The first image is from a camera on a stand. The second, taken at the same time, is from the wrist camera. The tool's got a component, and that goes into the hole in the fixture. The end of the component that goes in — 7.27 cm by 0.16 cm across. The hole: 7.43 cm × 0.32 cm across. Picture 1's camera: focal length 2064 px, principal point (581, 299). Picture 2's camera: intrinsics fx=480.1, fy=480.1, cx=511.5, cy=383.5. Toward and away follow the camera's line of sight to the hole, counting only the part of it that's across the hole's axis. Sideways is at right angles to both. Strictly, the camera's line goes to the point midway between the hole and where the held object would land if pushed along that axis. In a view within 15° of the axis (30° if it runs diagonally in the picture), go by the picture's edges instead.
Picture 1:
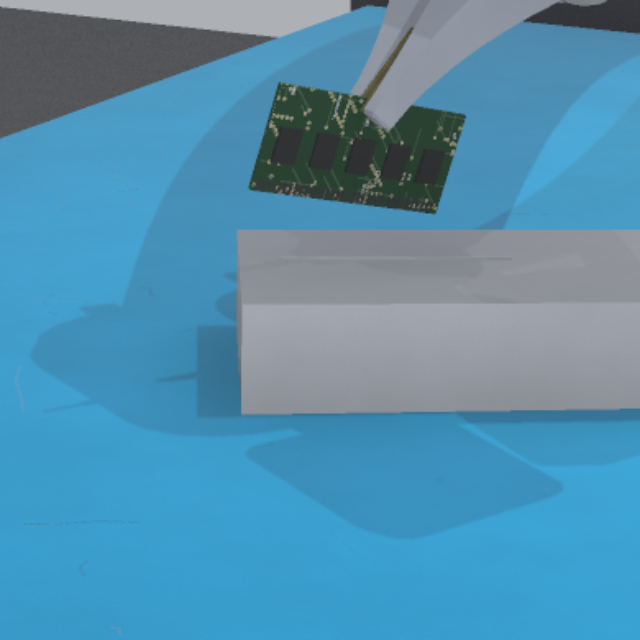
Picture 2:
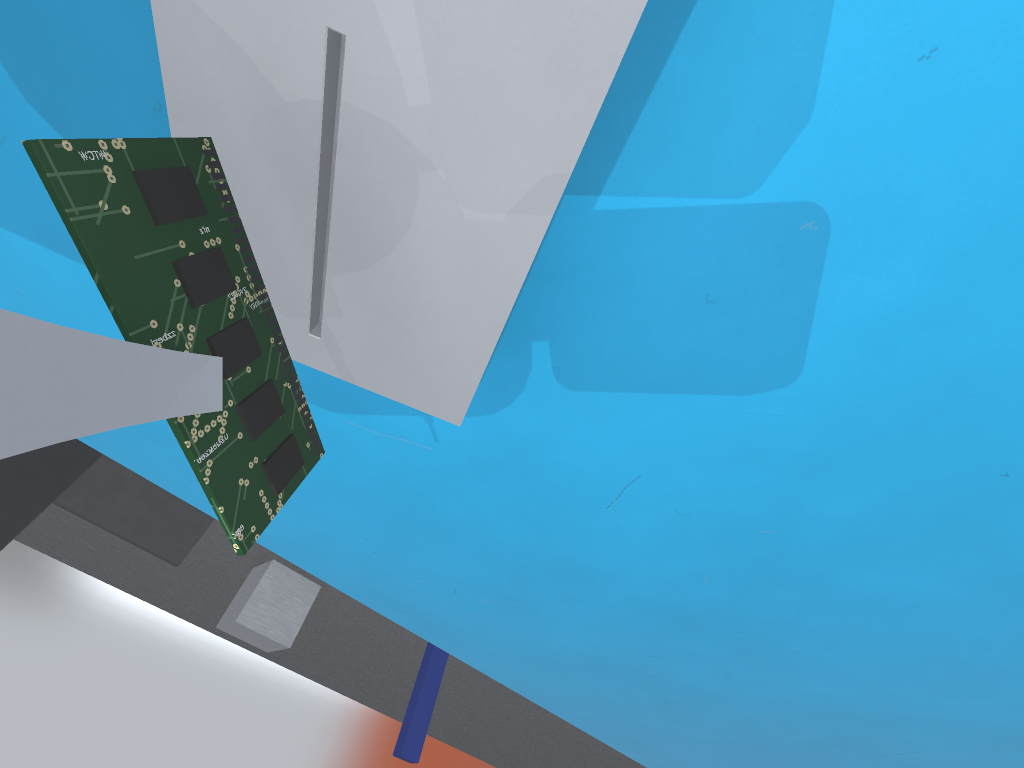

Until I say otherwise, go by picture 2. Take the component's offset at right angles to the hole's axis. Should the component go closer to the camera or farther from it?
Closer
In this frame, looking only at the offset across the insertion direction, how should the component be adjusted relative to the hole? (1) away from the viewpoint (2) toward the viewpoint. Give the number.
2
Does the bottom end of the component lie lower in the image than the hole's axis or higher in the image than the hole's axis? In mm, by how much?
8.1 mm lower
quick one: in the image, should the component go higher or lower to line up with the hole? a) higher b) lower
a
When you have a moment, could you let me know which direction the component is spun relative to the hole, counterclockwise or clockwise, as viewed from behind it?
Counterclockwise
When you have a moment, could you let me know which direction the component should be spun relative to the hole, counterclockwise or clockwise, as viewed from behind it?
Clockwise
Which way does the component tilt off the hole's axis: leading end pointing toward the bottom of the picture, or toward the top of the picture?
down
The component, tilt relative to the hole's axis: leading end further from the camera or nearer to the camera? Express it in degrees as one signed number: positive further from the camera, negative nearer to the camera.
12.9
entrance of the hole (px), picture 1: (396, 258)
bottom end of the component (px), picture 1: (345, 202)
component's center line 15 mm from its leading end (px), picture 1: (358, 157)
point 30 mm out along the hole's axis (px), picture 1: (399, 167)
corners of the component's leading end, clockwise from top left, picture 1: (252, 189), (429, 212), (431, 213), (254, 191)
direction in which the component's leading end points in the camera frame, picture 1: [-0.31, 0.92, 0.23]
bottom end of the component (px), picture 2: (274, 318)
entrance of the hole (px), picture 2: (322, 219)
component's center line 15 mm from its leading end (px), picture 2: (231, 344)
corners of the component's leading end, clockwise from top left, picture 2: (207, 146), (215, 145), (323, 447), (318, 447)
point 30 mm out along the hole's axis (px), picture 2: (242, 287)
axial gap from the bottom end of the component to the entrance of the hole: 18.5 mm
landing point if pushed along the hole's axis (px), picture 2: (315, 277)
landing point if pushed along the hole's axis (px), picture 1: (344, 257)
